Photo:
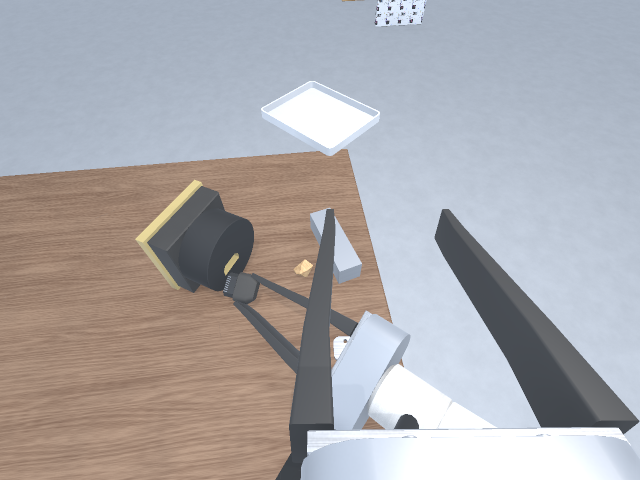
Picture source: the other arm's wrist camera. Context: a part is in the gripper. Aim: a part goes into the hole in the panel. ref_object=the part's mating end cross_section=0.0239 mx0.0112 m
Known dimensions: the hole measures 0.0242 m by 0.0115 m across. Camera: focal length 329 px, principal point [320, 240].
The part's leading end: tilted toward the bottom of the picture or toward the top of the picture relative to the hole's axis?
Down

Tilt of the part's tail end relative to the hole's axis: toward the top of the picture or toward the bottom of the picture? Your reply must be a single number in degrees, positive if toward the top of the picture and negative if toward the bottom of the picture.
+9

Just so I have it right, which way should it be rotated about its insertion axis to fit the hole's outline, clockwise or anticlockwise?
Clockwise
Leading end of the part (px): [227, 284]
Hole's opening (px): [231, 262]
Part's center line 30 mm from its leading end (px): [255, 290]
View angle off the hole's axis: 63 degrees
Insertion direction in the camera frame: [-0.91, -0.33, 0.26]
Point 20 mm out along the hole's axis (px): [248, 270]
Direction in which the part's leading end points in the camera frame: [-0.96, -0.19, 0.20]
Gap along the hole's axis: 3.5 mm
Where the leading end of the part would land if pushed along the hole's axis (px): [224, 282]
